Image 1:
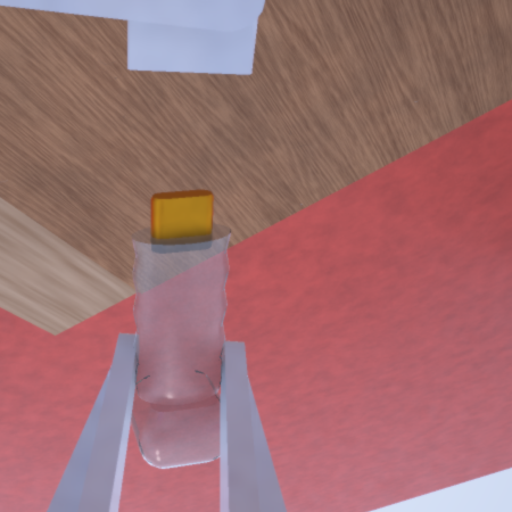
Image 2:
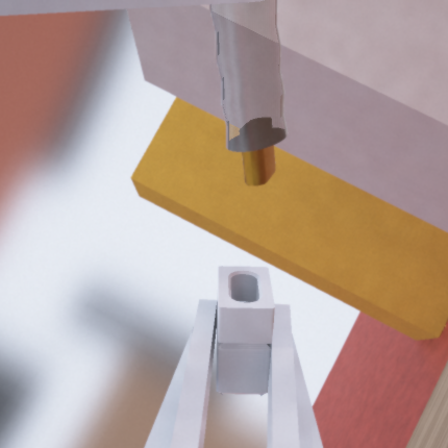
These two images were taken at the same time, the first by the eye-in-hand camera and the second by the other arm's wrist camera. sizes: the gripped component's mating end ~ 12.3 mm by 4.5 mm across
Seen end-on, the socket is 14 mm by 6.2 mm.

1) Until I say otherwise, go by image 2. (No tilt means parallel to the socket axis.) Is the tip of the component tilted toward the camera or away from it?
toward
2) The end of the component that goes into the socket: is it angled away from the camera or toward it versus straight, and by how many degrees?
Toward the camera, 1.9°
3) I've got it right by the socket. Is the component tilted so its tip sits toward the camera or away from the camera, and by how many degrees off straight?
Tip toward the camera, 1.9°
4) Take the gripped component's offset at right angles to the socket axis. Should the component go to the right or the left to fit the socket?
It should go to the left.
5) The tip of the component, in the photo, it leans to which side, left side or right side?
right
